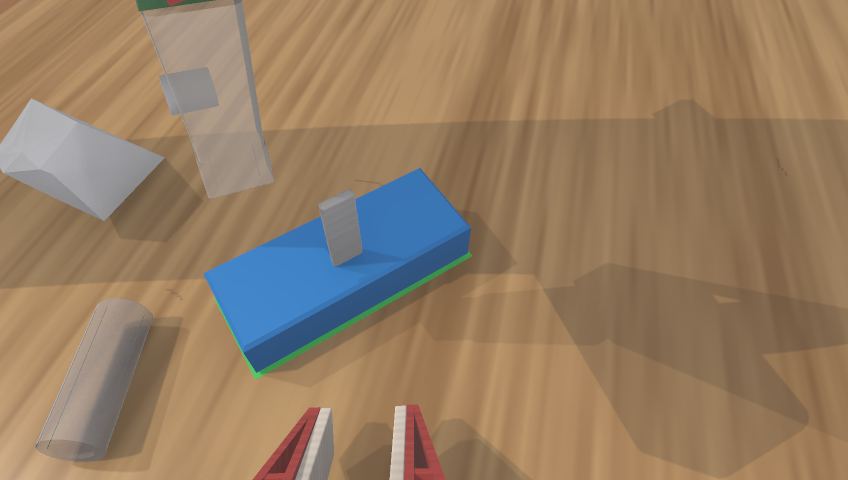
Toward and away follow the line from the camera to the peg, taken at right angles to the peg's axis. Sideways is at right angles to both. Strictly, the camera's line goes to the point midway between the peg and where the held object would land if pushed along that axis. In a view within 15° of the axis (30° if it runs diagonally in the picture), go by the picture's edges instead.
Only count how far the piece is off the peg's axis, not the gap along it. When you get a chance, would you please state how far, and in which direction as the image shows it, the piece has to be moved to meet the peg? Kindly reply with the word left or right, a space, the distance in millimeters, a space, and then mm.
right 18.9 mm
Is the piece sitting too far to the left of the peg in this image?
Yes
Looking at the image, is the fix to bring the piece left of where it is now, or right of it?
The fix is to bring it right.
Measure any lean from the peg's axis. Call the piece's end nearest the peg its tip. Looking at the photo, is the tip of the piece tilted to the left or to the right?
To the left.
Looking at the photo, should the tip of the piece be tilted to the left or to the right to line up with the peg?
To the right.
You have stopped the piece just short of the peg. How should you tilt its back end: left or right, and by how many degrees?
Left, 4°
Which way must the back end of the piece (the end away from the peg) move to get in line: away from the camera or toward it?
Toward it
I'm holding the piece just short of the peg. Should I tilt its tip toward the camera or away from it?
Away from the camera.
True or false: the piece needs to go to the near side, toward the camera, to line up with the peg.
True
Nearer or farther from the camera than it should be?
farther
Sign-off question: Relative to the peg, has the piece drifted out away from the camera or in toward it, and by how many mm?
Out away from the camera, 8.7 mm
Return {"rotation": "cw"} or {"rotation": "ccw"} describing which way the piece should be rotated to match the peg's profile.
{"rotation": "ccw"}
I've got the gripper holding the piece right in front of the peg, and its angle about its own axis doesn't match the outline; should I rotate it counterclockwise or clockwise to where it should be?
Rotate it 7° counterclockwise.
